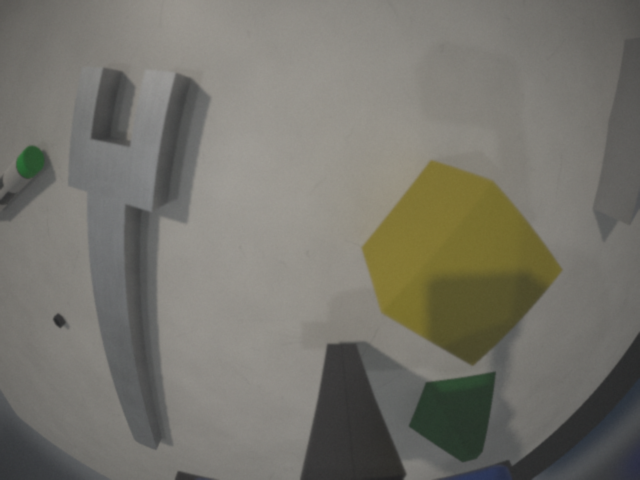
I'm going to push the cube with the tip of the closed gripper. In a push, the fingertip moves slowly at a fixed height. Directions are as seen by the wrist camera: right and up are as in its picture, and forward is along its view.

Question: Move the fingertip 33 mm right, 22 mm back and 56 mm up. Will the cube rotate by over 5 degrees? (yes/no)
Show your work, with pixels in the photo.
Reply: The push goes from [340, 354] to [425, 242].
In the photo, it goes mostly up.
The center of mass is at [456, 258]. Projected to the push's height, it's at [442, 243].
The push's line passes left of the center of mass.
Pushing up, left of the center of mass, turns it clockwise.
Answer: yes

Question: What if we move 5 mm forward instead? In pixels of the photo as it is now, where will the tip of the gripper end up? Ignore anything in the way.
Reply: [339, 350]

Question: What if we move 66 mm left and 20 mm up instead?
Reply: [211, 313]

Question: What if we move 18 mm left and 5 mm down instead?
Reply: [305, 363]

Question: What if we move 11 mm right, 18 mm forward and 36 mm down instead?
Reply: [356, 396]

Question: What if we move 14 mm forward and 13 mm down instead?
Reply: [338, 366]

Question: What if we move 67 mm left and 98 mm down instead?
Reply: [232, 477]
